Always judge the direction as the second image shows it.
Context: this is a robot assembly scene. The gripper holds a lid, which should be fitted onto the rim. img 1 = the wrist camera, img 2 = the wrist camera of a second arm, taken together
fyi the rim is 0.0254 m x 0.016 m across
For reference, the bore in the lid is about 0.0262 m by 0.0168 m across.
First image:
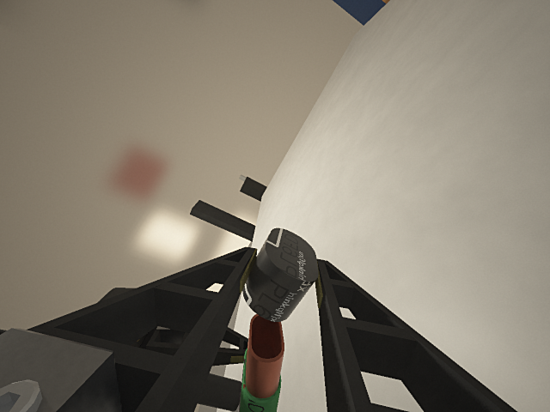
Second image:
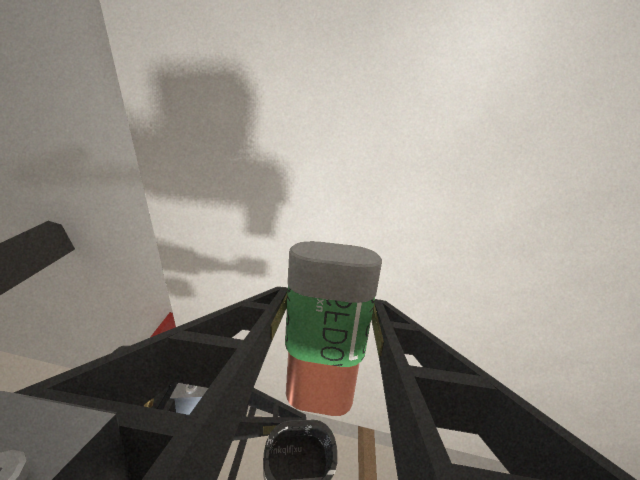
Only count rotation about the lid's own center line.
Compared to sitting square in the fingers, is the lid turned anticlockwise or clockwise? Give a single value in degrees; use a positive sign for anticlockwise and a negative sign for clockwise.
0
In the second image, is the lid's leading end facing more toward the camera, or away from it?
toward
